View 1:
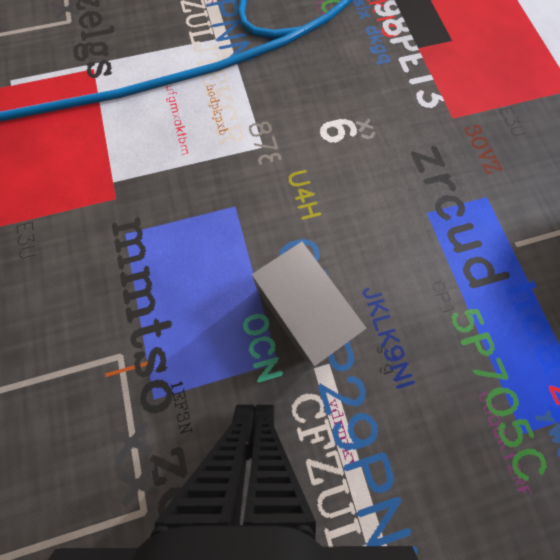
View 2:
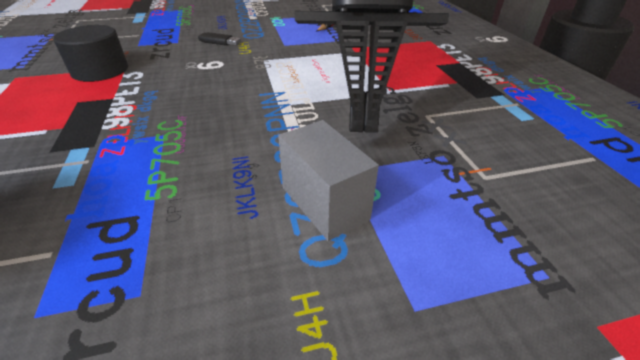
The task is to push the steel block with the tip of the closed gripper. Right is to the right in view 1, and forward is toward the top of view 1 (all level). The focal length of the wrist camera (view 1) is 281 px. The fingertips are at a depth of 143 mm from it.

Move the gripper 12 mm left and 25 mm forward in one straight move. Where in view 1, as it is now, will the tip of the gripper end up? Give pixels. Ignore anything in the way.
[234, 360]

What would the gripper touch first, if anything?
Nothing

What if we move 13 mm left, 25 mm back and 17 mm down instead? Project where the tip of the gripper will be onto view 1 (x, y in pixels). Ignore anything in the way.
[232, 454]

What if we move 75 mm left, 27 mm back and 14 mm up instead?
[79, 485]
